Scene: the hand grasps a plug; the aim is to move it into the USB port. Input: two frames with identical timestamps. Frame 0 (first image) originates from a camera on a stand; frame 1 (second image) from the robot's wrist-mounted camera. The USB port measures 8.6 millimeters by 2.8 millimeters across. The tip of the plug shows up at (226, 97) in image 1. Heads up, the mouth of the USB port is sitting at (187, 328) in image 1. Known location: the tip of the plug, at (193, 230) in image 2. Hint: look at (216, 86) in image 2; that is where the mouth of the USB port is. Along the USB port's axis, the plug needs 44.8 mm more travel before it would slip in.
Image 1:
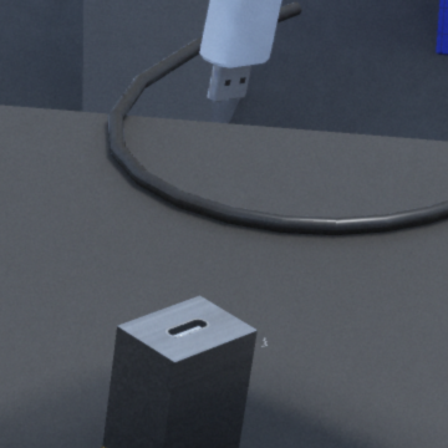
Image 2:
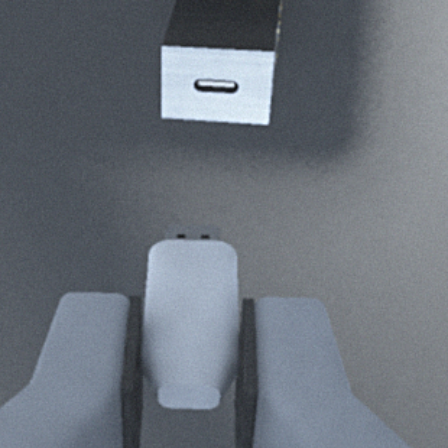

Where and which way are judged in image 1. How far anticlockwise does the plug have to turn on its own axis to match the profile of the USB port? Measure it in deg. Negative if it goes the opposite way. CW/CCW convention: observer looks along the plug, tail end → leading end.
0
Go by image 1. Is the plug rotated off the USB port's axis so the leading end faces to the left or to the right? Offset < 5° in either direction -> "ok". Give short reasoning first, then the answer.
Leading end at (226, 97)
10 mm back along its center line: (237, 41)
If it were straight, that would be at (233, 42)
The difference has a component of 3.6 px to the right
At about 6.02 px/mm, that's 3.6 / 6.02 = 0.6 mm
Its tail end leans asin(0.6 / 10) = 3° that way, so its leading end points to the left
So: ok
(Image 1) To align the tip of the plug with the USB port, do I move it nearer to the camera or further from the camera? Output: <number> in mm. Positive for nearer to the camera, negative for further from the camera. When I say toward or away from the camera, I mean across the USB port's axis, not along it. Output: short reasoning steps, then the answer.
Image 1: leading end at (226, 97), USB port at (187, 328)
Image 2: leading end at (193, 230), USB port at (216, 86)
Let g be the gap along the axis, d the offset away from image 1's camera, and s the offset to the right in image 1
s ≈ 1.1 mm
In image 1 it looks 39.3 mm out along the axis: 0.87 g + 0.49 d = 39.3
In image 2 it looks 21.8 mm out along the axis: 0.48 g - 0.67 d + 0.56 s = 21.8
Solving: g = 44.9 mm, d = 0.5 mm
So: 0.5
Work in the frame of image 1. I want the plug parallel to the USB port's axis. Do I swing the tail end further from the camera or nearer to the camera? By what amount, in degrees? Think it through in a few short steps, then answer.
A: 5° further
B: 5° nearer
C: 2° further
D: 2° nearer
If it were straight, the plug would be seen about 66° from end-on
It's seen about 71° from end-on
Its tail end leans 71 - 66 = 5° further from the camera, so its leading end points nearer to the camera
So: B
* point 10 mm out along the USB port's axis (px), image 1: (194, 278)
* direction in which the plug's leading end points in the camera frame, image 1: [-0.19, 0.88, 0.43]
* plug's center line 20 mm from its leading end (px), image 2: (191, 315)
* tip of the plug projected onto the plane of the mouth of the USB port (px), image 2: (221, 88)
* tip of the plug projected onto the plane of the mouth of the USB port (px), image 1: (193, 327)
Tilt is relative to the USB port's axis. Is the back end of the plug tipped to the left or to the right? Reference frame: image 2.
right
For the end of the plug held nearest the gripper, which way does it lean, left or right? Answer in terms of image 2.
right
